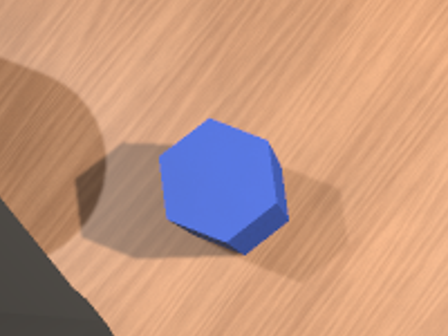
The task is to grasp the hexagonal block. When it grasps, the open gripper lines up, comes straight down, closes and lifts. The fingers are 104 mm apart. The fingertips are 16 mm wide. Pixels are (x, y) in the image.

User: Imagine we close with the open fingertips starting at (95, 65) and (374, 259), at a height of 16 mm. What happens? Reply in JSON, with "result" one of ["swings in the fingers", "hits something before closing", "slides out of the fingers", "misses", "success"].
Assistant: {"result": "success"}
